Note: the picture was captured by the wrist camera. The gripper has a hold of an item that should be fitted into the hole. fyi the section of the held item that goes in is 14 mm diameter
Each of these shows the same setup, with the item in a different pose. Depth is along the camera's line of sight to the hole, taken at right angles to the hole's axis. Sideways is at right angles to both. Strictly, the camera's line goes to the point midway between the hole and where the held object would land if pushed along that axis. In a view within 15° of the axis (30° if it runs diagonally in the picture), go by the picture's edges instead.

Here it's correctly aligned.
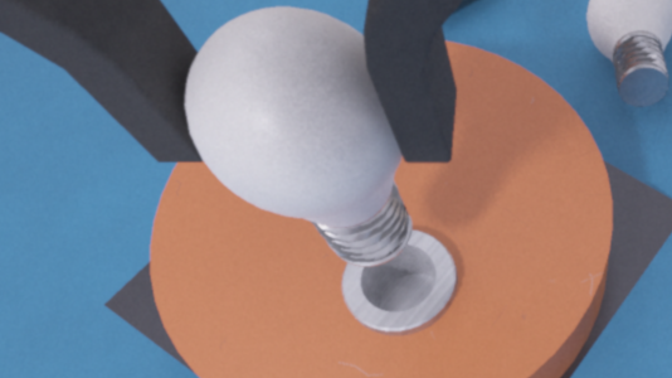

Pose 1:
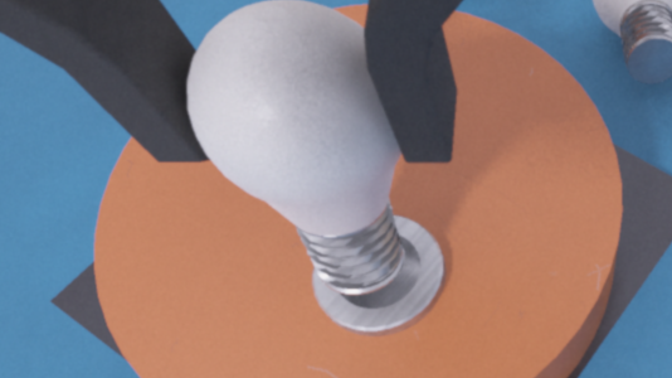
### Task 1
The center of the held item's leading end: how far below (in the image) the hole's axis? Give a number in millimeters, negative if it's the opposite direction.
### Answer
1.1

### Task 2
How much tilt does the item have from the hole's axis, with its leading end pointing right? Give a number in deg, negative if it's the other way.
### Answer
-0.6

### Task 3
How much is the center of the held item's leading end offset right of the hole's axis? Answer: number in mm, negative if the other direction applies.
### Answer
-1.1

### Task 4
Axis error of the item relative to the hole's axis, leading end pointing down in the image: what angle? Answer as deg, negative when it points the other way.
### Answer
14.8
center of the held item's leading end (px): (362, 263)
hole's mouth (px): (377, 269)

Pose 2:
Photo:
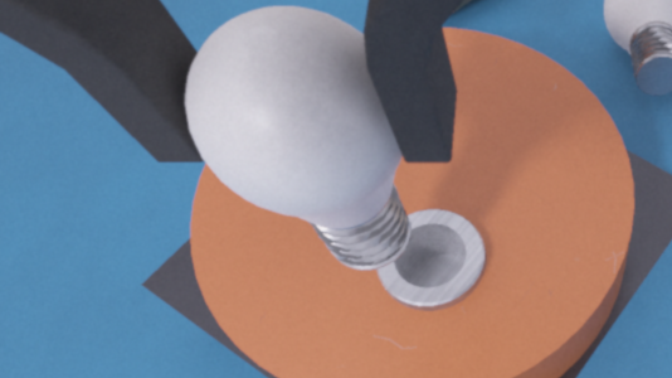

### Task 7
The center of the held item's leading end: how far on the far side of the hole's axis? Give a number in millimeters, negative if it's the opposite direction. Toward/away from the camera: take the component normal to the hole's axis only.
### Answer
-3.6

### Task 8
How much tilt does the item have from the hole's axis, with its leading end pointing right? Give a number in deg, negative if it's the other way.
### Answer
-0.8

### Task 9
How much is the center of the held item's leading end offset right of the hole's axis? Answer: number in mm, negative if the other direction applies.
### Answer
-7.8

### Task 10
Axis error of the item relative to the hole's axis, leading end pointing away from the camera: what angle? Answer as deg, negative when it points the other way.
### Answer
-1.6
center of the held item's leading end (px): (371, 235)
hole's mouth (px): (430, 254)

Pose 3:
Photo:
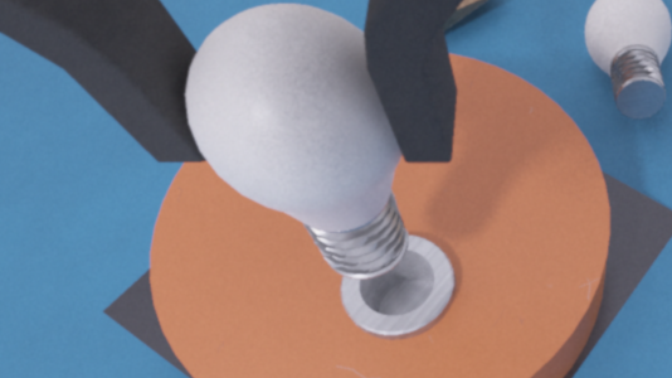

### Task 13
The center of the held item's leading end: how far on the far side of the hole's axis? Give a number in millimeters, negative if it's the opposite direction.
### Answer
-2.6

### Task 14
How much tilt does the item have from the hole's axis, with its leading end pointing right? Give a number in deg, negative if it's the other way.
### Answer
-2.6

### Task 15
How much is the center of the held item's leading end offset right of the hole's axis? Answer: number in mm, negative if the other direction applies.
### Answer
-1.4

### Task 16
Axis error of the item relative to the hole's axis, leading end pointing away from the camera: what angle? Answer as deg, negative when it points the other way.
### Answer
-3.4
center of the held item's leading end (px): (367, 245)
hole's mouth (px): (397, 281)

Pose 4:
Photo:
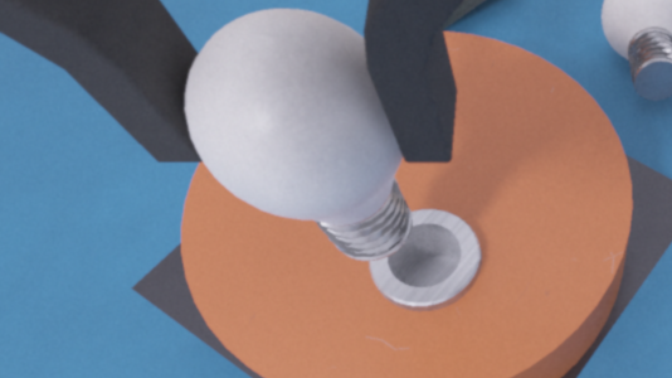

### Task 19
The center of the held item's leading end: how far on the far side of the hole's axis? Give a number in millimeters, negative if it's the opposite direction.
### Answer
-2.0

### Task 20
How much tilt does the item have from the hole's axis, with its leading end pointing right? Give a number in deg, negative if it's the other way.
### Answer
2.1

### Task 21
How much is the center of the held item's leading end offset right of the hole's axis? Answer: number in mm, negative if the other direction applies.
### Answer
-6.1

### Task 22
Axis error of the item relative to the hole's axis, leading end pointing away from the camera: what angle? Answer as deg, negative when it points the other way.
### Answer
4.2
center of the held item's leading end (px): (372, 225)
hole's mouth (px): (424, 254)

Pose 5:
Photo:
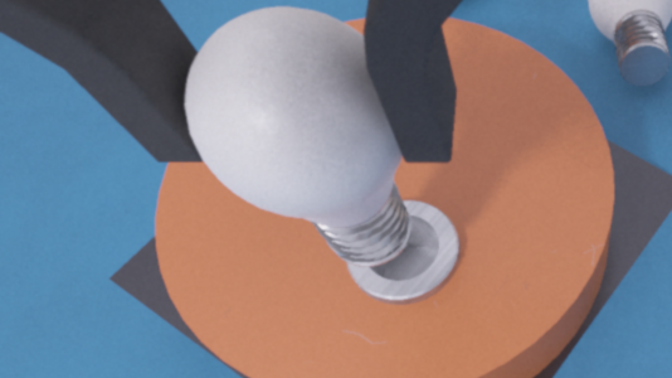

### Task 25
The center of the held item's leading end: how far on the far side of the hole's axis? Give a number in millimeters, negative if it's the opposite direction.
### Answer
-4.8

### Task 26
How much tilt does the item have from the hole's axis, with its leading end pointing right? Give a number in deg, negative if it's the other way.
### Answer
0.0

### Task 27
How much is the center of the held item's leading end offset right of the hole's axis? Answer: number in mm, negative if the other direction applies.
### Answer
-3.3

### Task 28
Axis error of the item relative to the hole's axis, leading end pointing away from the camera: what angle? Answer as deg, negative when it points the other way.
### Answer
0.0
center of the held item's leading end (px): (371, 231)
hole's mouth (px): (401, 247)

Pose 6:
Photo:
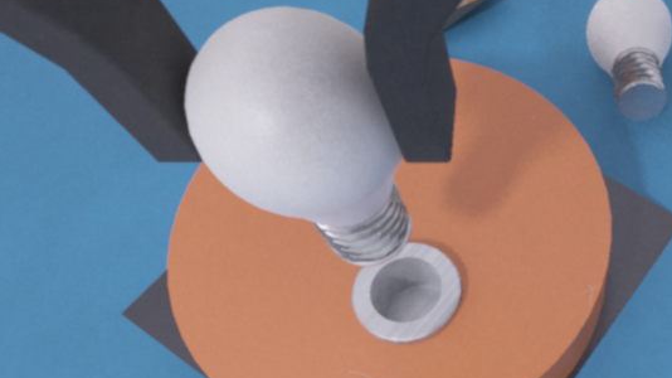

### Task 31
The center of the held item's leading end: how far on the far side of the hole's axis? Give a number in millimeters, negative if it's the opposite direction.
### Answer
0.1

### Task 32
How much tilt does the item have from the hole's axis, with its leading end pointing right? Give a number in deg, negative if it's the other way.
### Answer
0.0

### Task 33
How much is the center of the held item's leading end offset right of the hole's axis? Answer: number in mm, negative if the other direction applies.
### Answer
-0.1

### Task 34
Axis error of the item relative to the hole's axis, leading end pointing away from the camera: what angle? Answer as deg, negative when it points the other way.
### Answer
0.1
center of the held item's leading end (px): (371, 231)
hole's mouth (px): (405, 289)

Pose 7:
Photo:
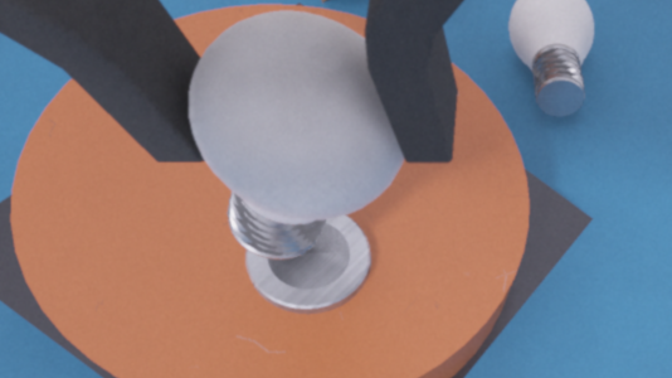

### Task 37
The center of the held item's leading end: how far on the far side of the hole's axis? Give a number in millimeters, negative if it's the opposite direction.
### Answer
-1.8

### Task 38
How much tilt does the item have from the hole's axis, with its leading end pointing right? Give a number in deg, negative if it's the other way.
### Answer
-14.5

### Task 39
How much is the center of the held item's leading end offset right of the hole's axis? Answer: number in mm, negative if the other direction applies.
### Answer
-3.7
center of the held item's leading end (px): (275, 222)
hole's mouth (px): (309, 254)
